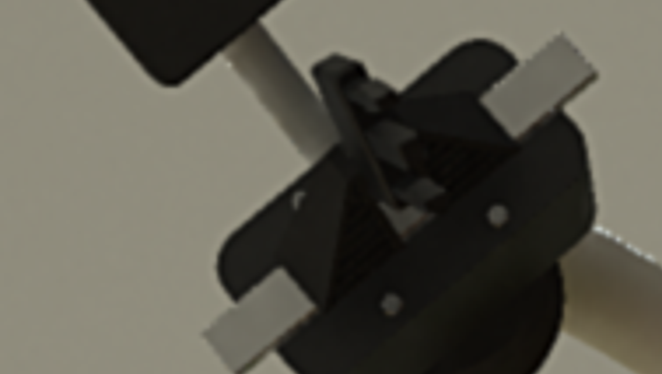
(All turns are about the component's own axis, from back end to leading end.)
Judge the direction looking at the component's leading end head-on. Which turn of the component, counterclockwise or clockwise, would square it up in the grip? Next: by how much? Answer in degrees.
12° counterclockwise
